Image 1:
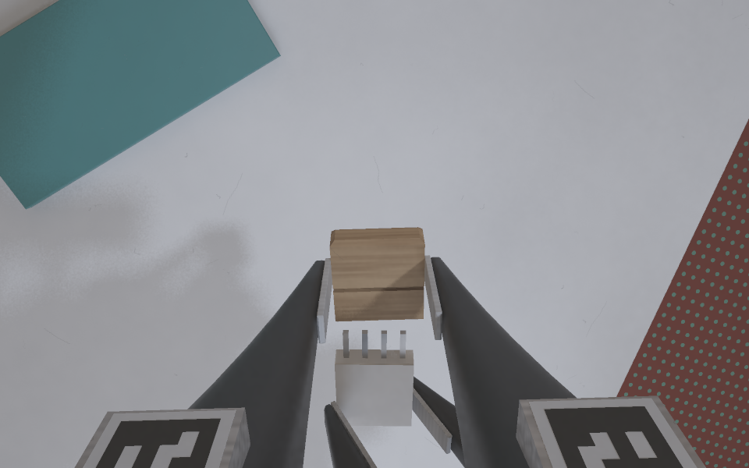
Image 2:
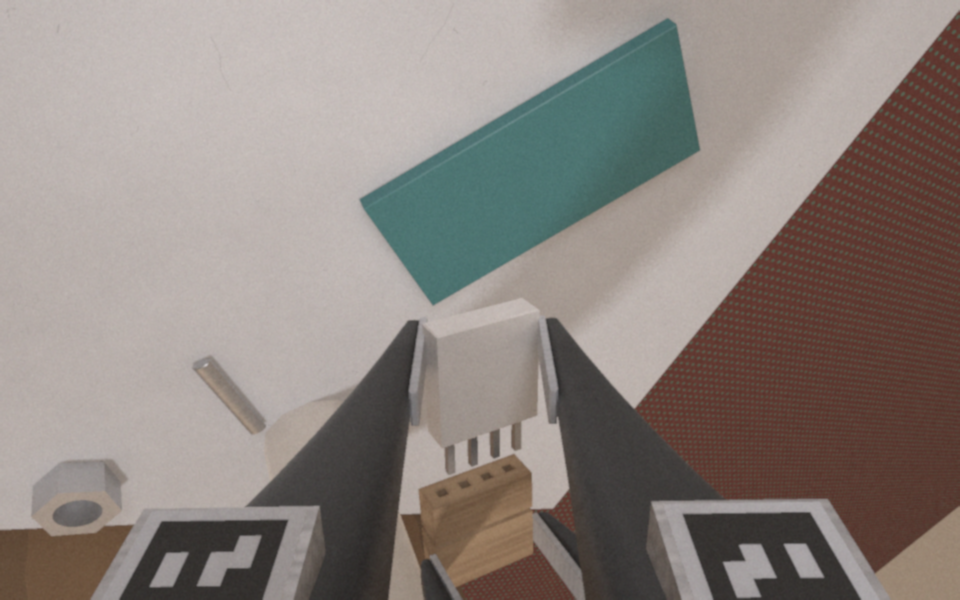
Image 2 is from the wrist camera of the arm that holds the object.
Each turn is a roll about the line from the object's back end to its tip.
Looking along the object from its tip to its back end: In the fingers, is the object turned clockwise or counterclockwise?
clockwise
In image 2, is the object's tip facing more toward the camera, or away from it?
away
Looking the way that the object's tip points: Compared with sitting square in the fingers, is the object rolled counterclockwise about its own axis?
yes
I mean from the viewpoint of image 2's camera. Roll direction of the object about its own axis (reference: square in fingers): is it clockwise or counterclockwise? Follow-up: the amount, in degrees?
counterclockwise, 29°
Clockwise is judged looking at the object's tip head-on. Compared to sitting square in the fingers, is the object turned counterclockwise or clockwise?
clockwise
